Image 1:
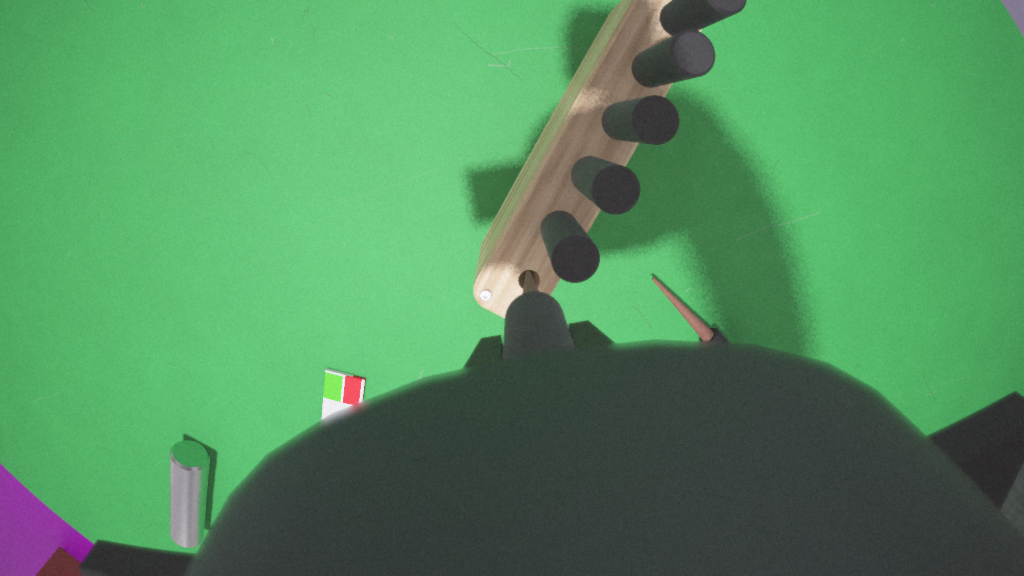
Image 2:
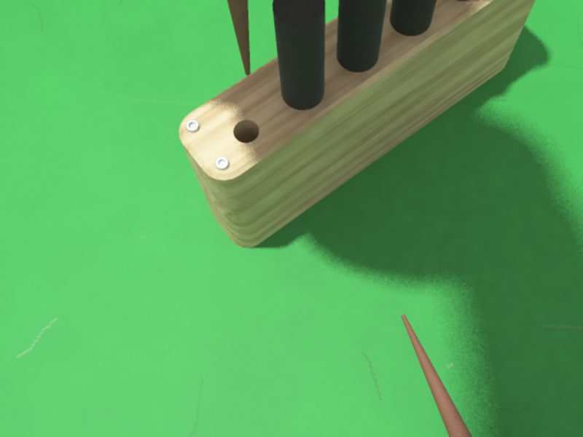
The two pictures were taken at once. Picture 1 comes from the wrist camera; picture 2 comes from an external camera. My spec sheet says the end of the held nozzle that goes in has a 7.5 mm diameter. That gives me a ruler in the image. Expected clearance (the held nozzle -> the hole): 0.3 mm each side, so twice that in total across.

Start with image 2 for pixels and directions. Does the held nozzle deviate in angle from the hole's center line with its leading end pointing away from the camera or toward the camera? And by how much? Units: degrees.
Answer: toward, 4°
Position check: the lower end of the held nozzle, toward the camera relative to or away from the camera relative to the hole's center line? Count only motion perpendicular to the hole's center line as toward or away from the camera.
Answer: away
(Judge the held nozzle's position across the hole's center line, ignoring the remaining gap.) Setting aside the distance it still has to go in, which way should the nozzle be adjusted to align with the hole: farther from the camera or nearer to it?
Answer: Nearer
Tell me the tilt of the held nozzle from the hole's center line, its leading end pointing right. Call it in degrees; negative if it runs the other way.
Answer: -2
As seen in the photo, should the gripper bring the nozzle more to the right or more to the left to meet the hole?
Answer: It should bring it more to the left.
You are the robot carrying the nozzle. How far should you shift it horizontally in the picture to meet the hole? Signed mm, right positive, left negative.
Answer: -3.9 mm
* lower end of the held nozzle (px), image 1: [528, 273]
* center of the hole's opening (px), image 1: [529, 280]
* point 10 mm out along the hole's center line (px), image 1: [530, 289]
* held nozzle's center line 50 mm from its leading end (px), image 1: [534, 320]
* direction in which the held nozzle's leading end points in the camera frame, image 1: [0.00, -0.22, 0.97]
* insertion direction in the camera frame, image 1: [-0.02, -0.30, 0.96]
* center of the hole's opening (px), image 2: [246, 131]
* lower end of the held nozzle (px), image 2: [247, 73]
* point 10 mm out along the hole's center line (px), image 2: [242, 115]
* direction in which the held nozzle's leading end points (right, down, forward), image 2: [0.03, 0.42, 0.91]
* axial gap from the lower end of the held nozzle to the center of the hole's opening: 19.2 mm
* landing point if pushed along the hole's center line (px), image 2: [254, 107]
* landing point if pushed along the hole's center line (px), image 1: [525, 258]
